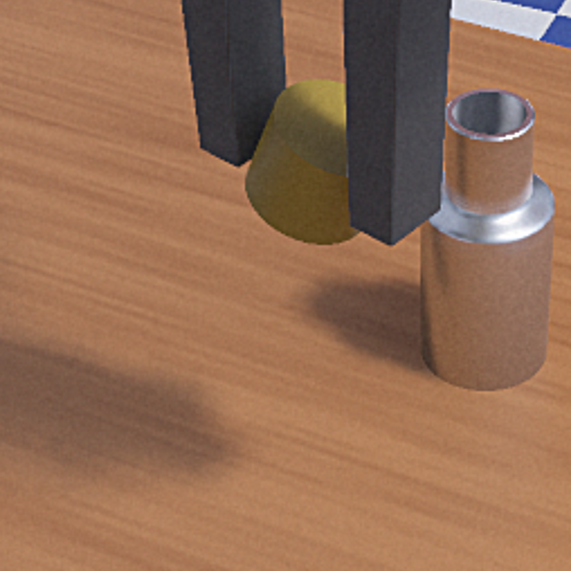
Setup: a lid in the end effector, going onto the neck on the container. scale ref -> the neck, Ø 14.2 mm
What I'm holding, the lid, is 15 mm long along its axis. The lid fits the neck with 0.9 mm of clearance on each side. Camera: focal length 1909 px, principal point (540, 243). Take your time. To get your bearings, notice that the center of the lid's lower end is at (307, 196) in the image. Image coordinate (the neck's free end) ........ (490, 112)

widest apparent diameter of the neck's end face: 90 px
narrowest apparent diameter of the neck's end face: 51 px
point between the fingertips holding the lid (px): (318, 177)
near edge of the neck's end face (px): (491, 139)
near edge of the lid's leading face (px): (302, 243)
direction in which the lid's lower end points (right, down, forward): [-0.38, 0.65, 0.66]
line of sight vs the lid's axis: 47°
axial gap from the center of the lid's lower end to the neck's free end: 4.9 mm
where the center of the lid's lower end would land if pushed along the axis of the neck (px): (308, 223)
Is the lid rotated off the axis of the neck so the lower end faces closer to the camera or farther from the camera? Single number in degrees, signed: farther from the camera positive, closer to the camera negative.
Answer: 8
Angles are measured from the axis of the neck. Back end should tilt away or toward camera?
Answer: away
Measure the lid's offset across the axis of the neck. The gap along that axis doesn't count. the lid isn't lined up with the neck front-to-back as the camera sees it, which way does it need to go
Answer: back, away from the camera
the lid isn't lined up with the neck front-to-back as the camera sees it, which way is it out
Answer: forward, toward the camera
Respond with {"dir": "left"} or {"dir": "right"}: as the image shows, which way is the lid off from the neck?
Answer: {"dir": "left"}
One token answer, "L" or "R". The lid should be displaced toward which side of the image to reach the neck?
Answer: R
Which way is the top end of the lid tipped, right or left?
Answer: It's tipped right.
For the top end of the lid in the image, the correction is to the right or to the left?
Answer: left
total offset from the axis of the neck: 39.1 mm
